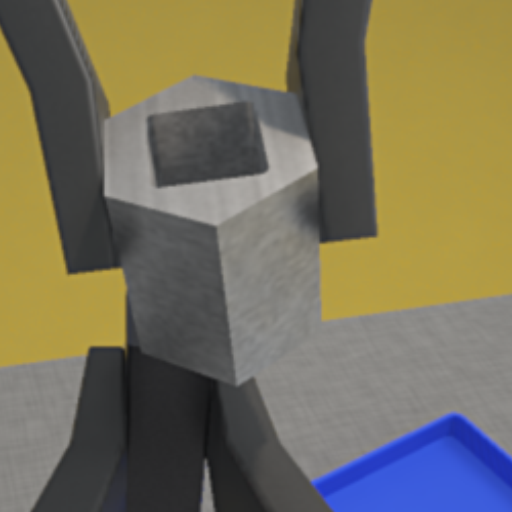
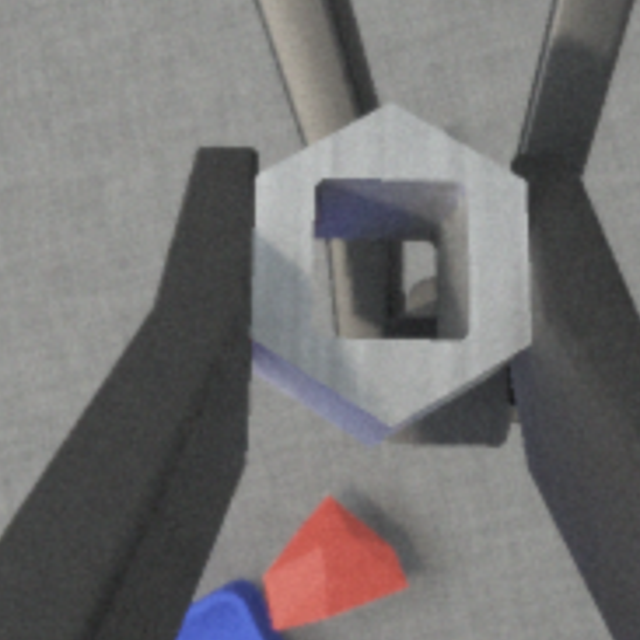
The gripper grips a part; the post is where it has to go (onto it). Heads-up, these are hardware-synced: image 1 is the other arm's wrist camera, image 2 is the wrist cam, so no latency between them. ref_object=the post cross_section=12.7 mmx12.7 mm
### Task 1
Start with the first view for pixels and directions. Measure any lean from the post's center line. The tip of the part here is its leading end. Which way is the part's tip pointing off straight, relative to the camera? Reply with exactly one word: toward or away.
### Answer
away
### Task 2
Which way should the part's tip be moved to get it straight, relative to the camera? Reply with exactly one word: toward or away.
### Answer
toward
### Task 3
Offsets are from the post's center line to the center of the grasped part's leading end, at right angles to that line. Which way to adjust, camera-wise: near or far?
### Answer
Far.
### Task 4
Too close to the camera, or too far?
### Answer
Too close.
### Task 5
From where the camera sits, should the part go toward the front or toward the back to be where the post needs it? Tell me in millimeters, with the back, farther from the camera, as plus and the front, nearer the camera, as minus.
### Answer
+6.7 mm
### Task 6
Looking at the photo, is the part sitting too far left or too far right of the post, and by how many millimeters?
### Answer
Too far right, 7.6 mm
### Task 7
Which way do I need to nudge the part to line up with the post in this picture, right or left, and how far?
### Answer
Left, 7.6 mm
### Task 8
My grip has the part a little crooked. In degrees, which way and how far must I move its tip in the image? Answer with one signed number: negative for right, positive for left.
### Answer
9°
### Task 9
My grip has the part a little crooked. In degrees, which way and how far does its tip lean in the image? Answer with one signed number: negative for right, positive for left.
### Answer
-9°
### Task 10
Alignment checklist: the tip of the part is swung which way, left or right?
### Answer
right
